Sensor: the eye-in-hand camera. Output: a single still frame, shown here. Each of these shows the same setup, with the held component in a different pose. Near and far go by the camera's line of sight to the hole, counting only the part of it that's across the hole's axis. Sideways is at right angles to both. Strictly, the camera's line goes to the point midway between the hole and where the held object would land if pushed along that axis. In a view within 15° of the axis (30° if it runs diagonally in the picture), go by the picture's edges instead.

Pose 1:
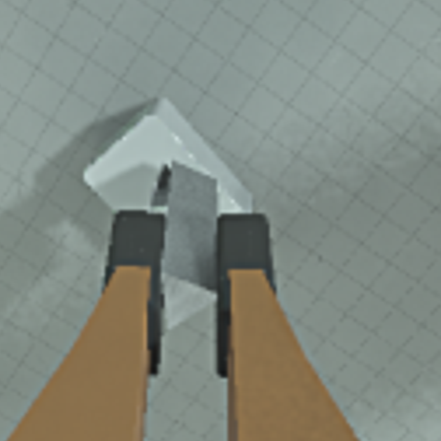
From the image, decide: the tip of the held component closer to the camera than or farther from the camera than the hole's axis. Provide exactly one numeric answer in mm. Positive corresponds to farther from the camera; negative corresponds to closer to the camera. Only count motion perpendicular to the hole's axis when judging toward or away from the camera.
-7.4

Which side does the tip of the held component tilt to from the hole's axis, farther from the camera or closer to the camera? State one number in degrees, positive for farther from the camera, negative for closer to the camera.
-2

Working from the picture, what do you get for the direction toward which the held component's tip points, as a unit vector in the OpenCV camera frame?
[-0.01, -0.44, 0.90]

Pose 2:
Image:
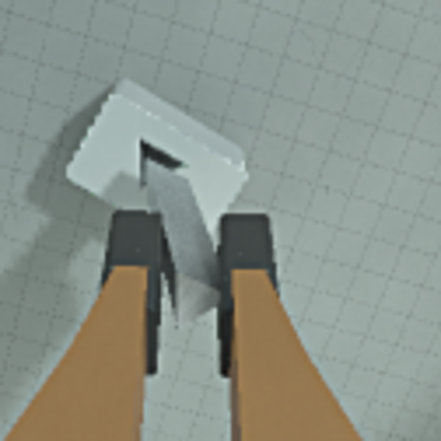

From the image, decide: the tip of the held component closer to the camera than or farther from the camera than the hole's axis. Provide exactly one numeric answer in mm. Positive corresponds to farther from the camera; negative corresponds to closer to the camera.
1.1

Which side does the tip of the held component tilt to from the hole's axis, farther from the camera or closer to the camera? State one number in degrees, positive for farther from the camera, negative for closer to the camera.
-3

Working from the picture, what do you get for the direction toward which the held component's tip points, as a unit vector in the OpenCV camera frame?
[-0.17, -0.45, 0.88]

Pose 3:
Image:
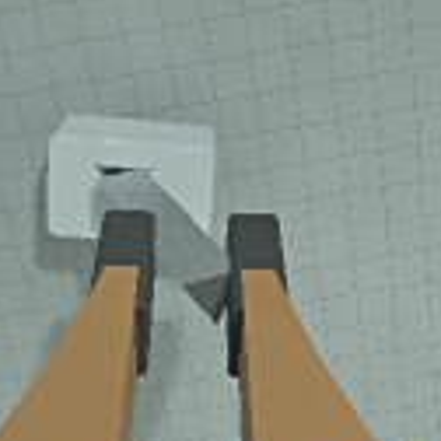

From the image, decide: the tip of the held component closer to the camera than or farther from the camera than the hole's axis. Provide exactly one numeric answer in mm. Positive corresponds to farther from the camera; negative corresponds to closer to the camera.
0.0

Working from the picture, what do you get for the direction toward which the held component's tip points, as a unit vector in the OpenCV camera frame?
[-0.37, -0.40, 0.84]

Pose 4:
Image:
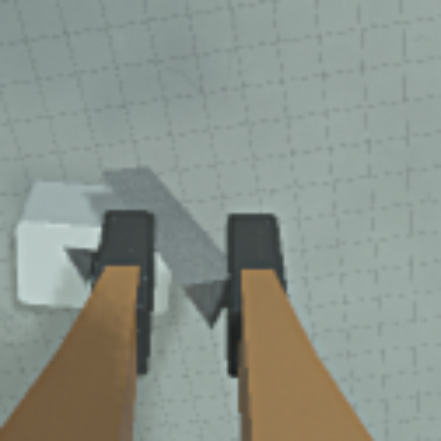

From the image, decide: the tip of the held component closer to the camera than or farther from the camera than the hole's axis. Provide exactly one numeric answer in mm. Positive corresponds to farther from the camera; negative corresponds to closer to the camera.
-29.1

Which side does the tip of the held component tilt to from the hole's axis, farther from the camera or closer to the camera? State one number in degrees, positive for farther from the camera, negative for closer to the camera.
11

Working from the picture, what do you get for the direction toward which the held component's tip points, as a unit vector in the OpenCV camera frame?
[-0.35, -0.43, 0.83]

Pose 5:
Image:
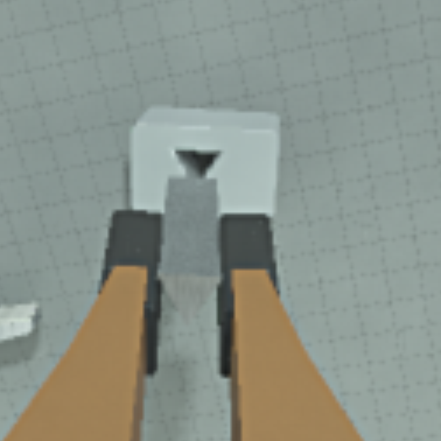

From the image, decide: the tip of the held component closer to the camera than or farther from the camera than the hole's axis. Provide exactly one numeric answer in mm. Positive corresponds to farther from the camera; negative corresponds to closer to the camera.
-1.6

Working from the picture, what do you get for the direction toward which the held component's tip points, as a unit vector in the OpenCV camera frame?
[-0.02, -0.39, 0.92]

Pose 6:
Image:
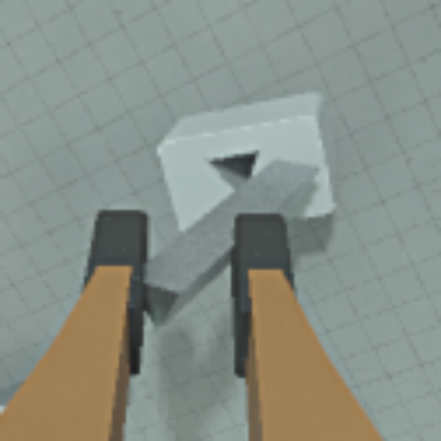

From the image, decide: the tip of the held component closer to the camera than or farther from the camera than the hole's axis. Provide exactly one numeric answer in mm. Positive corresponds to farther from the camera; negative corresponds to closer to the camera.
-7.2

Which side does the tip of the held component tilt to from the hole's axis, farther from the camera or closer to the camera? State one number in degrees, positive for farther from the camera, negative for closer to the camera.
-12

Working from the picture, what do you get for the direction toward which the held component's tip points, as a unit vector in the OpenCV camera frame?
[0.51, -0.46, 0.73]

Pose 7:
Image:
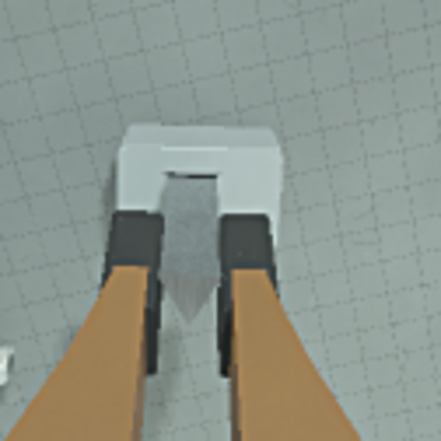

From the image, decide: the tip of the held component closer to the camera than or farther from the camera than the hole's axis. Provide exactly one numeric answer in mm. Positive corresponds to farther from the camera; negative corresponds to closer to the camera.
0.0

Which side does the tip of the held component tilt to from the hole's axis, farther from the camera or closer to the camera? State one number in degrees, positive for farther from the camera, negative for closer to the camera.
0

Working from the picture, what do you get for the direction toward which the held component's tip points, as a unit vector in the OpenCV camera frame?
[-0.02, -0.39, 0.92]

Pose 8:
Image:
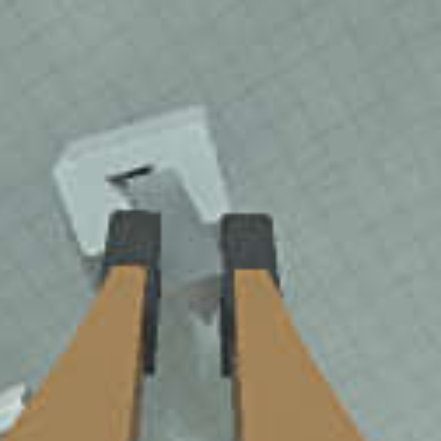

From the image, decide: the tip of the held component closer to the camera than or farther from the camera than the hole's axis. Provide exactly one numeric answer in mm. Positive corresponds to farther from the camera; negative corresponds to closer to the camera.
-3.4

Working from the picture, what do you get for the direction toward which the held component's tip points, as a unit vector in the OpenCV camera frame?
[-0.22, -0.41, 0.88]
